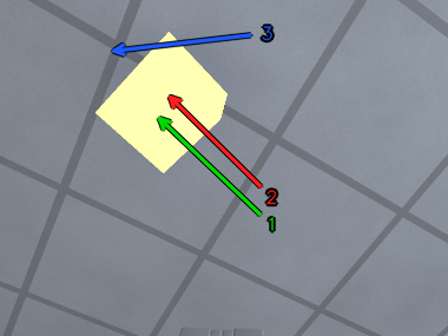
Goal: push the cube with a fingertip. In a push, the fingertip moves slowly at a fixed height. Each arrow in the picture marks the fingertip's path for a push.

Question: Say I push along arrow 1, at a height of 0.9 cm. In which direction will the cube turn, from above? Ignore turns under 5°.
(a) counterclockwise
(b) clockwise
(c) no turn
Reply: b
